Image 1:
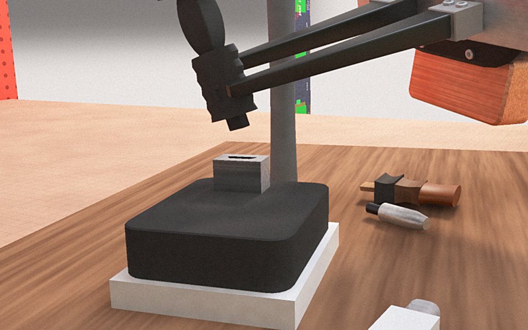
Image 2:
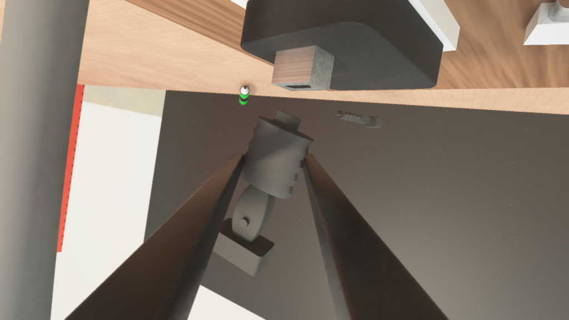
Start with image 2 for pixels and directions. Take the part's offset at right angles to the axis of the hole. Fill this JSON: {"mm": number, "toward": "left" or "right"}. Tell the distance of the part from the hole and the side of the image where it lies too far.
{"mm": 2, "toward": "left"}
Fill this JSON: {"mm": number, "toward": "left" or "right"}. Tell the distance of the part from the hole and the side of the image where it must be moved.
{"mm": 2, "toward": "right"}
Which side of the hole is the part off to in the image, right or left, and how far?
Left, 2 mm
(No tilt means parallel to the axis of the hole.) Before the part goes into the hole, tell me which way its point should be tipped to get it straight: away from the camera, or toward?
Away
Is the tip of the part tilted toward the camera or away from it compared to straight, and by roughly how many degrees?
Toward the camera, 14°
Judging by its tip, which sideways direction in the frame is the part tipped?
Right
